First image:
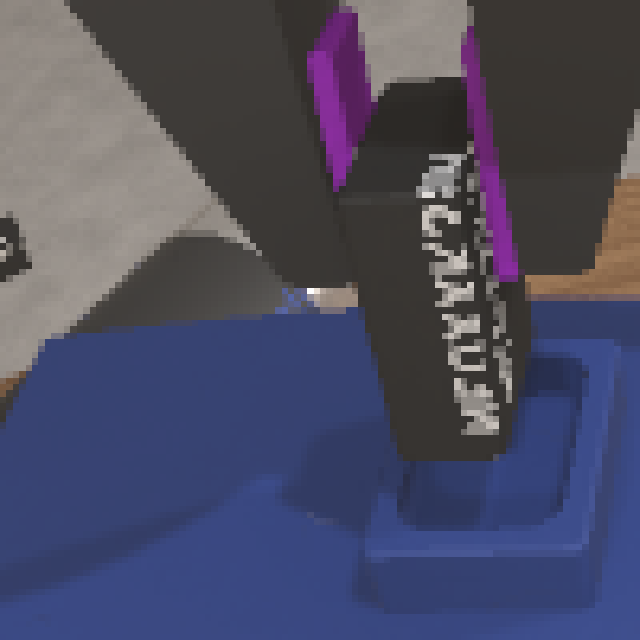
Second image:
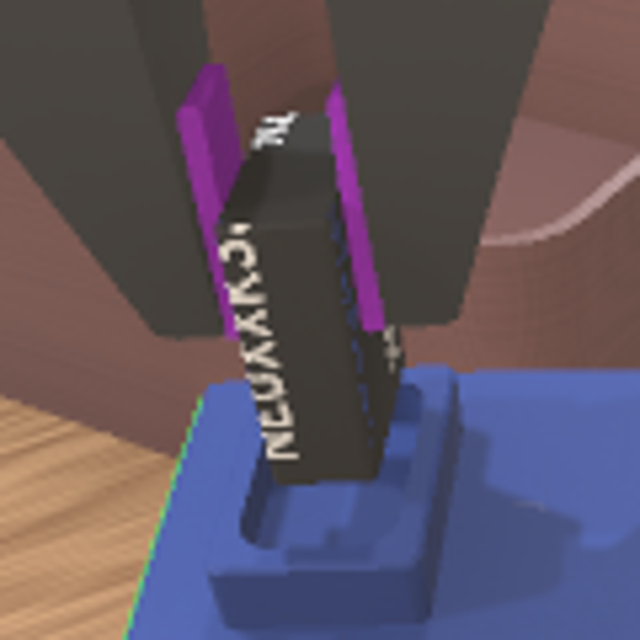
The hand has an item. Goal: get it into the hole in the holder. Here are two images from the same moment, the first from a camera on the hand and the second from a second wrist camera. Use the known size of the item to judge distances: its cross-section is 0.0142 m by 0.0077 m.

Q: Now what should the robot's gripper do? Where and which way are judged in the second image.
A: It's lined up and straight, so push it straight in.
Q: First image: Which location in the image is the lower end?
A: (468, 395)
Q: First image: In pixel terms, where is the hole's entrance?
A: (494, 437)
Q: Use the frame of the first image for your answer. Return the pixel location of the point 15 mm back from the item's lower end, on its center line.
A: (435, 227)
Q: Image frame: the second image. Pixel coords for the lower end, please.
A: (342, 421)
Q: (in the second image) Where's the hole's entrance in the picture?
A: (333, 459)
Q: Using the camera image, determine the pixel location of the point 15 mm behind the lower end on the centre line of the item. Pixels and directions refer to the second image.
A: (311, 257)
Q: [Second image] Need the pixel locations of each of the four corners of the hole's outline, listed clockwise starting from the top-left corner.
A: (279, 385), (429, 379), (395, 544), (231, 550)
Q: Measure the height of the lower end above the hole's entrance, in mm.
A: 4.1
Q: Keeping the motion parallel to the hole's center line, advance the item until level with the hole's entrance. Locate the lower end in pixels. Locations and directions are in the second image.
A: (349, 461)
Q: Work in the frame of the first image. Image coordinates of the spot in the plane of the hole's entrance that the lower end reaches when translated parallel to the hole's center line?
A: (477, 435)
